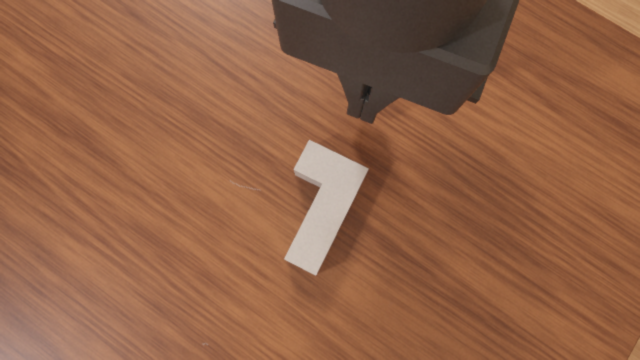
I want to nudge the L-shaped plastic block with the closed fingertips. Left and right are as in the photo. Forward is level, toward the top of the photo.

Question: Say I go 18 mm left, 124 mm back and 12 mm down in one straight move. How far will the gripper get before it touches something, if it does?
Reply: About 30 mm
